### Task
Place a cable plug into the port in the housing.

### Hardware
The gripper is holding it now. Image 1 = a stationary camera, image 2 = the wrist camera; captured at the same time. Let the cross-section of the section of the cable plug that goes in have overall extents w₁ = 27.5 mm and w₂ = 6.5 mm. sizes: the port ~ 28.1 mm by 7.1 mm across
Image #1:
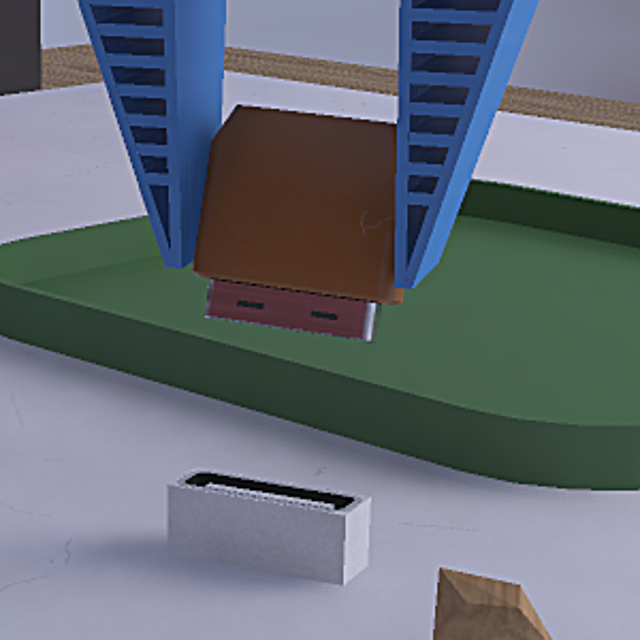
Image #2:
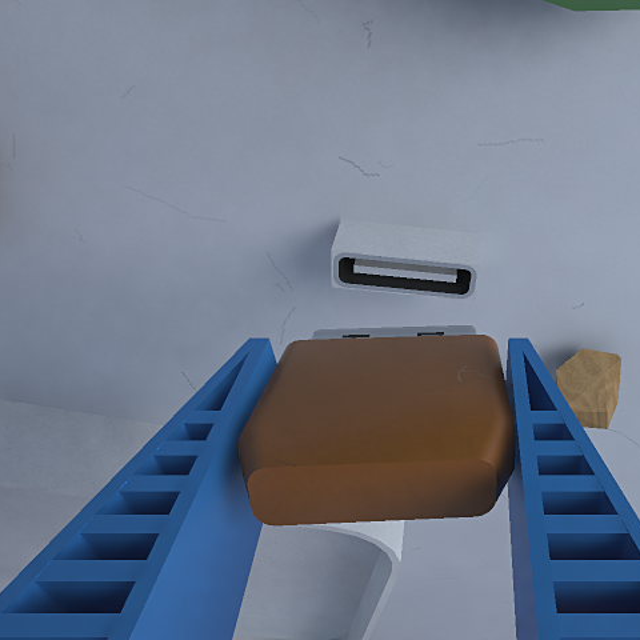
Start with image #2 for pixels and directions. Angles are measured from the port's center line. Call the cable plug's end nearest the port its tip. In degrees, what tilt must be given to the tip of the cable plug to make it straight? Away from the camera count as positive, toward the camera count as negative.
-17°
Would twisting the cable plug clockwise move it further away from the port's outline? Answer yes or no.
No
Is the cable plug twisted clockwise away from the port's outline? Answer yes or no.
No
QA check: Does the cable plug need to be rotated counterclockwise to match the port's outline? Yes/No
No
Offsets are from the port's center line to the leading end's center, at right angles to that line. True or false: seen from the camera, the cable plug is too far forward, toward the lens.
True
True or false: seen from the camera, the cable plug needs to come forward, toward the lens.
False
